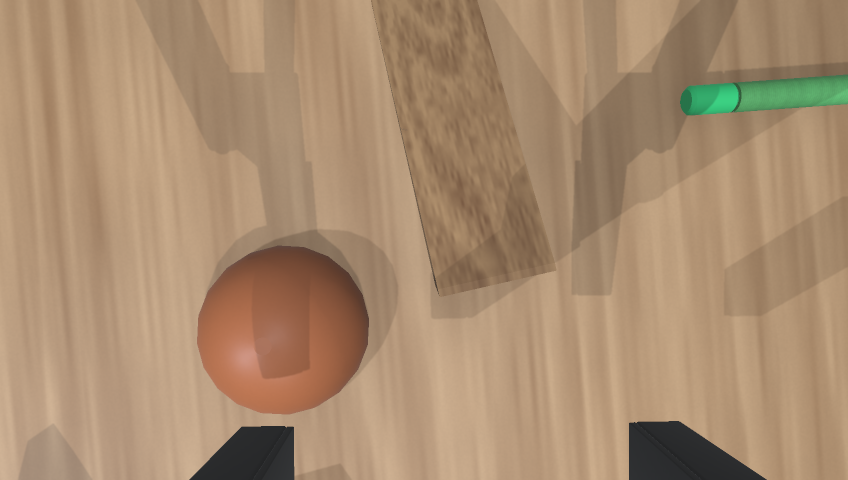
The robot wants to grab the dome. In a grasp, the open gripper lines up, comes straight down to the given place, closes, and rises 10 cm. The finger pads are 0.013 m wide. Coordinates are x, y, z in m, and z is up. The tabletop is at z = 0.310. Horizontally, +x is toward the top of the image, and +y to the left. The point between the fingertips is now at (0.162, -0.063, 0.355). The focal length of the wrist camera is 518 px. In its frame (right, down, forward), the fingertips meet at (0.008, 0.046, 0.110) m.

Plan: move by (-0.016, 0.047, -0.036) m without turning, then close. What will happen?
The fingers miss it, and close on air.
